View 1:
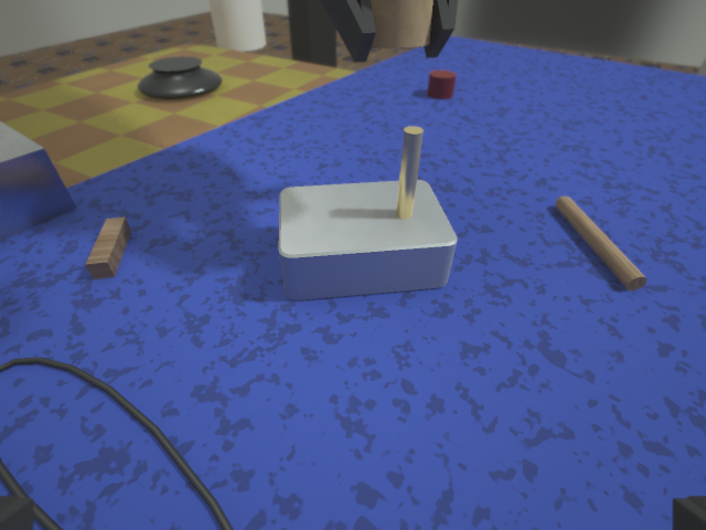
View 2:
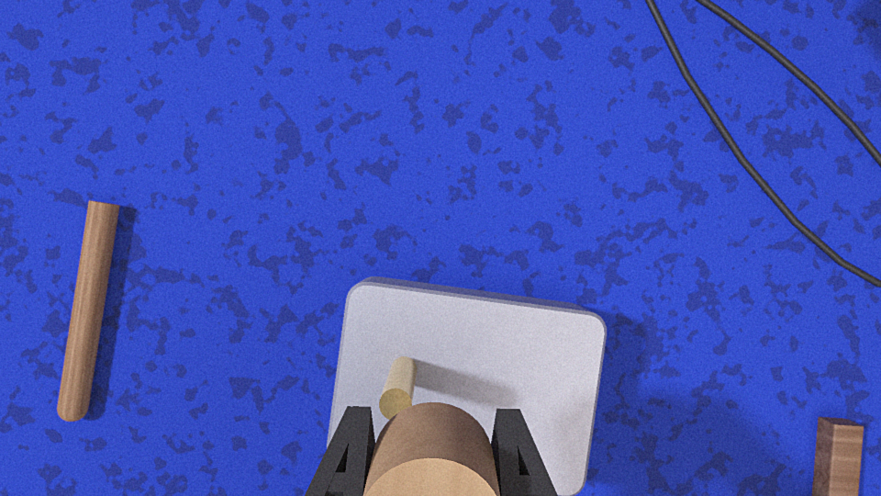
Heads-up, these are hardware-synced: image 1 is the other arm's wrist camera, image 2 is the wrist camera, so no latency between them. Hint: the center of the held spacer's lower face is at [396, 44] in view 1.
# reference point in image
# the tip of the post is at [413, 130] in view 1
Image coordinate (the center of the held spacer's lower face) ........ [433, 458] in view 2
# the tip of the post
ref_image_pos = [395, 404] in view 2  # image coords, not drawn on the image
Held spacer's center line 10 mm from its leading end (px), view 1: [398, 6]
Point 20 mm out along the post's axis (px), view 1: [420, 70]
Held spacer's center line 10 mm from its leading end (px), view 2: [432, 487]
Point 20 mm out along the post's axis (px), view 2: [388, 433]
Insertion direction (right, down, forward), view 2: [-0.01, -0.02, 1.00]
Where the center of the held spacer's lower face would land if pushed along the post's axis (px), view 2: [433, 414]
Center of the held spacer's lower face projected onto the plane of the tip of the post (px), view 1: [390, 129]

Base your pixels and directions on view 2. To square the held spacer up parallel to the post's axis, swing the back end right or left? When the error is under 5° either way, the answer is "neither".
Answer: neither

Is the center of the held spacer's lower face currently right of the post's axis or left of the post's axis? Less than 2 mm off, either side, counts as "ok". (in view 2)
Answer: Right

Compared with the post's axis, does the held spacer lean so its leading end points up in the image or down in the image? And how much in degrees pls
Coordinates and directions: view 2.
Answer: 6° up

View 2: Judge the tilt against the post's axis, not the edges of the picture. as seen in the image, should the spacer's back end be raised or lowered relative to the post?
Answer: it should be raised.

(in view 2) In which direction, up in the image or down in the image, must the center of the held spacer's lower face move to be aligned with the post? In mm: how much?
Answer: 2.2 mm up

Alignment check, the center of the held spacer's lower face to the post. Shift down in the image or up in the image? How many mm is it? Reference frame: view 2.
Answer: 2.2 mm up

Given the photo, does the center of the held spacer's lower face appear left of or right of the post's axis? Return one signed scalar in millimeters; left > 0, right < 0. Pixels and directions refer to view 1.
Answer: 8.3
